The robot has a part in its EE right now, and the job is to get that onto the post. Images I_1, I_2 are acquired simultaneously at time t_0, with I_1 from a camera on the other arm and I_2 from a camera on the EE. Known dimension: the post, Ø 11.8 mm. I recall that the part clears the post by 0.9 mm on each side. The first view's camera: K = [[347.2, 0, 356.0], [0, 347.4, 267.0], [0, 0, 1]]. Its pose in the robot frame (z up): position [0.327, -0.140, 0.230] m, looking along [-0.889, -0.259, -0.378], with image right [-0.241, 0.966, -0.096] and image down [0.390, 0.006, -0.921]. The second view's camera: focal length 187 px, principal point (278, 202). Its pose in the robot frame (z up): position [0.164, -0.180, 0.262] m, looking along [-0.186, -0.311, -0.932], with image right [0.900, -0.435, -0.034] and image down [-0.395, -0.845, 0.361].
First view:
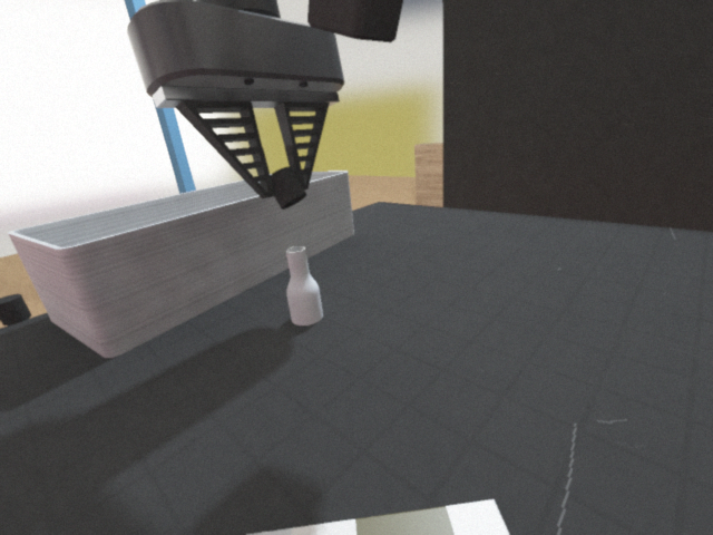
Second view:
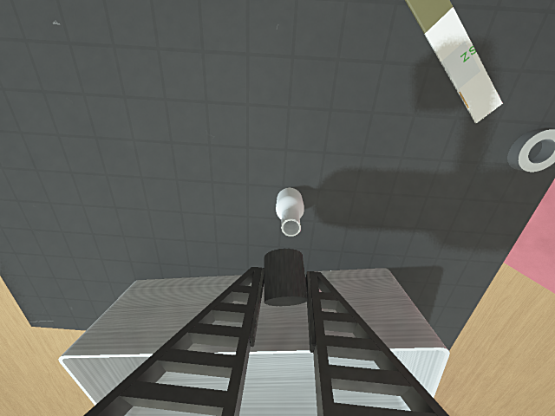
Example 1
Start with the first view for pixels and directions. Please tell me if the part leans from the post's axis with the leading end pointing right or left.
Right
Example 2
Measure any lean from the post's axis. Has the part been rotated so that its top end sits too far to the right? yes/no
no
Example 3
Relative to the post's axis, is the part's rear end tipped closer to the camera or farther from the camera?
Farther
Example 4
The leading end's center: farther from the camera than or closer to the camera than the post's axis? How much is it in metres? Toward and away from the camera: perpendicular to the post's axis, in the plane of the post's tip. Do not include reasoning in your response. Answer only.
Farther, 0.0019 m
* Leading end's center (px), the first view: (294, 201)
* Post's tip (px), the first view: (295, 249)
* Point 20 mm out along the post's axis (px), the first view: (290, 217)
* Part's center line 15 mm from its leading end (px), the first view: (281, 179)
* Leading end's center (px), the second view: (283, 256)
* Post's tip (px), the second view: (291, 227)
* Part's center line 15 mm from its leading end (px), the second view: (285, 292)
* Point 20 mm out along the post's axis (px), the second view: (292, 247)
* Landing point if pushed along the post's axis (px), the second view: (283, 226)
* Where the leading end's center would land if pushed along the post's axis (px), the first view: (301, 247)
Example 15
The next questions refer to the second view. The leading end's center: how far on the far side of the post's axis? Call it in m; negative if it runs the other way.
-0.0011
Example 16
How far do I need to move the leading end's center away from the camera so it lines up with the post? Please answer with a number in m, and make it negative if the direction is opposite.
+0.0011
